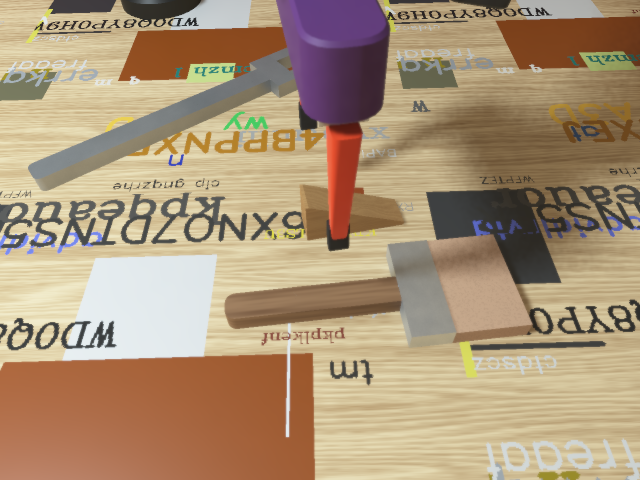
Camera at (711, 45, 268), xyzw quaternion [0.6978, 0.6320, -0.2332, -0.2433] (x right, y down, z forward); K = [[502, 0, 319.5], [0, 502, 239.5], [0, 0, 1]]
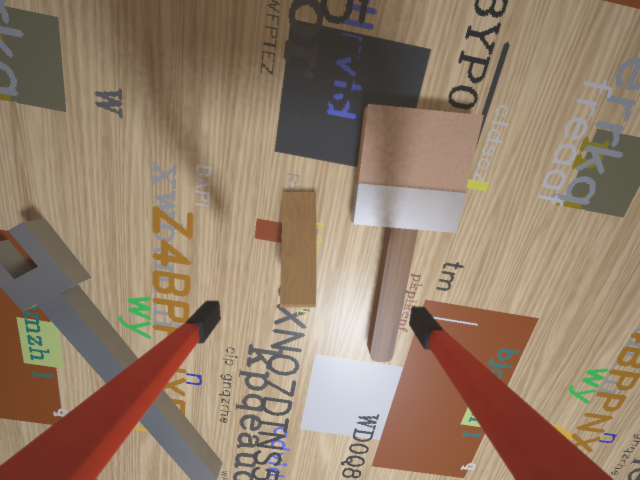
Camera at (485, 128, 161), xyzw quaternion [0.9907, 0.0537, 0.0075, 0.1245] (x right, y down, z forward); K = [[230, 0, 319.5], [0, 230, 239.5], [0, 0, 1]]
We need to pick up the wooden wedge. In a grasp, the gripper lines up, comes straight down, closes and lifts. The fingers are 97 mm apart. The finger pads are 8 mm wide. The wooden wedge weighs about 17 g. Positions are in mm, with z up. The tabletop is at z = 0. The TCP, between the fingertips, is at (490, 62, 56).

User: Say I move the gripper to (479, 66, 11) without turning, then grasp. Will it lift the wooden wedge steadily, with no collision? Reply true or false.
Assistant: true

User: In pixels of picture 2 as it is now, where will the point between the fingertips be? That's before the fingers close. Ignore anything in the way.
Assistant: (301, 270)

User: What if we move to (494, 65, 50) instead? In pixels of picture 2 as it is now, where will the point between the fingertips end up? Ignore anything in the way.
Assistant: (324, 303)

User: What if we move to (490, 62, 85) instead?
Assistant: (314, 353)

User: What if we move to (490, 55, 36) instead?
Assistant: (314, 305)

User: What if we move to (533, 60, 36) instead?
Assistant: (386, 305)

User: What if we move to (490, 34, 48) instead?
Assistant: (310, 349)

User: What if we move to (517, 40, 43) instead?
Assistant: (356, 339)

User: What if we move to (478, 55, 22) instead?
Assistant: (296, 292)

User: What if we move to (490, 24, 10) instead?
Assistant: (311, 324)
